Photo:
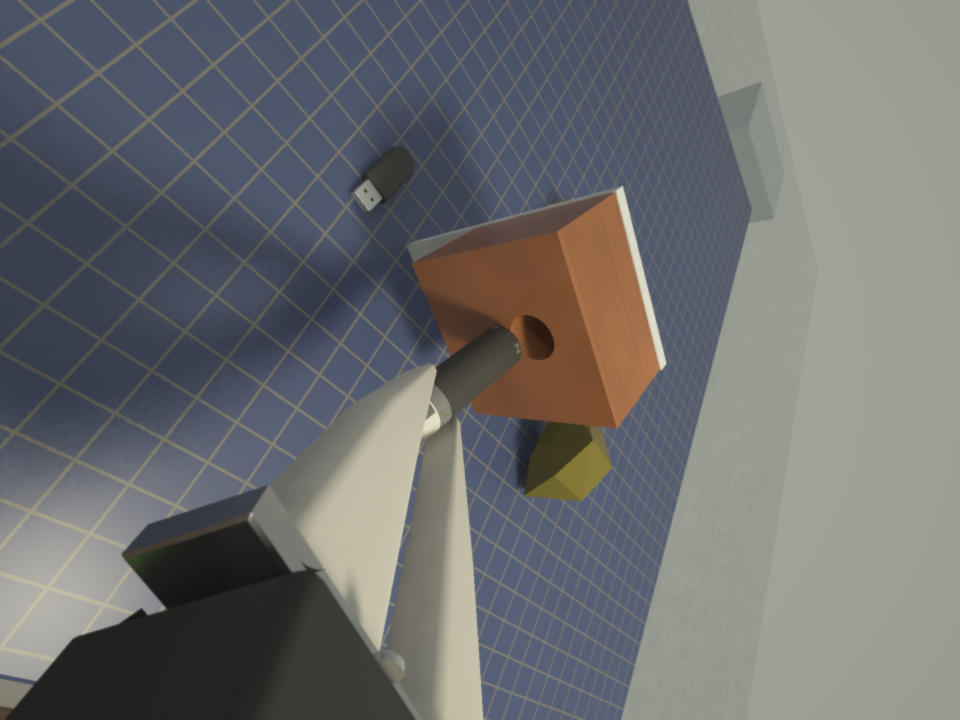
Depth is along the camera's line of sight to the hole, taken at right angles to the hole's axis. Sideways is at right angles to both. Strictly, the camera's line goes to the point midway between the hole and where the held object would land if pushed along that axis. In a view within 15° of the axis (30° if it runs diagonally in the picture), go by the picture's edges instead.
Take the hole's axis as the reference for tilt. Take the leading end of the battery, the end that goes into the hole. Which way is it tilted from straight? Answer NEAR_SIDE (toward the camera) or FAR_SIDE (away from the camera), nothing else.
NEAR_SIDE
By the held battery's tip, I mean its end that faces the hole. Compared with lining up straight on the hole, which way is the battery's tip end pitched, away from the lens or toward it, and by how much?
Toward the lens, 2.5°
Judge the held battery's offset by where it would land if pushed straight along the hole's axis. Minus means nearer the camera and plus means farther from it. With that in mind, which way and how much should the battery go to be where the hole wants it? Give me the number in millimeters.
-11.8 mm
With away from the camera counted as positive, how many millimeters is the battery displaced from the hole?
11.8 mm
